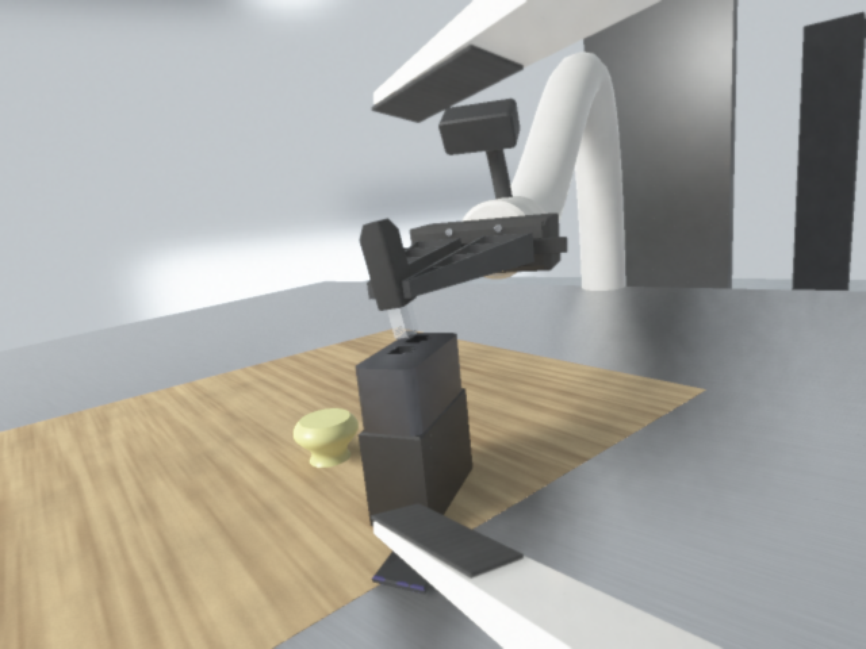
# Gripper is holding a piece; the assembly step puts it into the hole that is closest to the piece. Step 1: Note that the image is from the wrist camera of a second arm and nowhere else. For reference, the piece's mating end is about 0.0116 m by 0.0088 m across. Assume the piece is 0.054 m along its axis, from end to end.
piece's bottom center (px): (406, 334)
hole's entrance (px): (417, 339)
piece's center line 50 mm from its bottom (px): (378, 230)
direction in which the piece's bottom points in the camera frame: [0.25, 0.94, 0.22]
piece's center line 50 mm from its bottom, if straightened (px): (394, 227)
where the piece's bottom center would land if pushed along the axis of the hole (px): (407, 339)
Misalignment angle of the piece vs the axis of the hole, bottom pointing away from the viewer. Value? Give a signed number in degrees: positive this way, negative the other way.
1
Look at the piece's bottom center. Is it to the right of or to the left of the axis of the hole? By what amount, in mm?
left, 5 mm
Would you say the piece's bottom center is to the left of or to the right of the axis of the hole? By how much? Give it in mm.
left, 5 mm
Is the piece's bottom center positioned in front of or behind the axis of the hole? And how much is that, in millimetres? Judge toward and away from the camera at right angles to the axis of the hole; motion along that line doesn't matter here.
Unclear from this view: probably between 2 mm in front and 9 mm behind. I'd look again from closer, or from another side.
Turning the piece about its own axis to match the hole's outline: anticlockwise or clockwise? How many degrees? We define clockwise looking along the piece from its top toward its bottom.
anticlockwise, 1°
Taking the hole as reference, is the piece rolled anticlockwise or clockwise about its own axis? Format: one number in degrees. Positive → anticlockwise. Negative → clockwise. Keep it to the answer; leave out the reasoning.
-1
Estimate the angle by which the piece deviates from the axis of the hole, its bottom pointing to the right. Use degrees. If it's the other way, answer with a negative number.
9
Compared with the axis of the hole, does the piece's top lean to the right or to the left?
left
